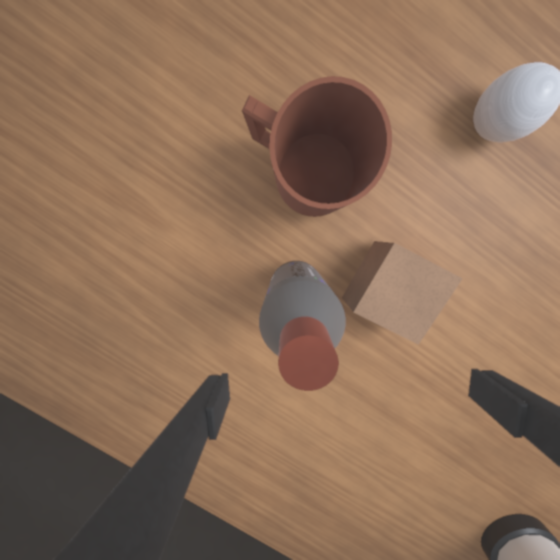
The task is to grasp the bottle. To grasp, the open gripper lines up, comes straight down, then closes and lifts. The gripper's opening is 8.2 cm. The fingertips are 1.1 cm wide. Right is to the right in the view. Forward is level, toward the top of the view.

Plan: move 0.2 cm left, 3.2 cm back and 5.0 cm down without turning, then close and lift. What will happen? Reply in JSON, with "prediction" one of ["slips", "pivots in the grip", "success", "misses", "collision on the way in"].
{"prediction": "misses"}

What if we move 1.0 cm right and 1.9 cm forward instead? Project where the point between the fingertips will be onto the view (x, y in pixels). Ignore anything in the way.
(378, 332)

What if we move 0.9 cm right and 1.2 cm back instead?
(369, 415)
